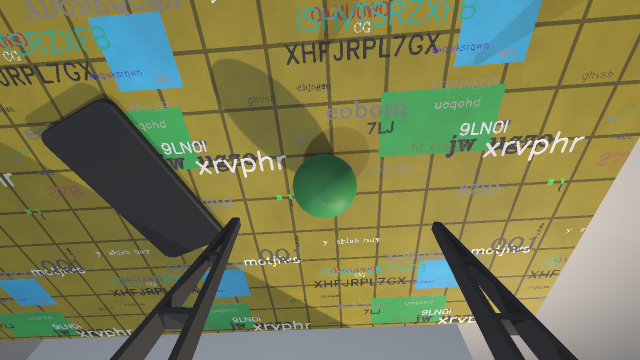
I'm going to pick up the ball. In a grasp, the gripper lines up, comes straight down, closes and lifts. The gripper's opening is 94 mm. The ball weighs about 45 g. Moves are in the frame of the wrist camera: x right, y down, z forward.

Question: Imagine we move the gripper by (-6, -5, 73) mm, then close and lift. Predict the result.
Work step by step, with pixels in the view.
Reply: Open fingertips: (261, 199) and (384, 202)
Their height above the table: 45 mm
Way in: clear.
The fingers overlap it by 7 mm from their tips.
They meet a corner or a slope.
That's too steep for friction to hold.
Answer: It slips out of the fingers as they lift.

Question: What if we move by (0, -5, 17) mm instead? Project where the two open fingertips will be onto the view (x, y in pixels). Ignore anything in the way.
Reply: (249, 207) and (419, 210)

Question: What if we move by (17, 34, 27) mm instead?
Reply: (282, 271) and (441, 274)

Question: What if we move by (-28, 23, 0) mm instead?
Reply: (182, 267) and (374, 271)

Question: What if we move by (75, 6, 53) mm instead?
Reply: (372, 217) and (508, 220)
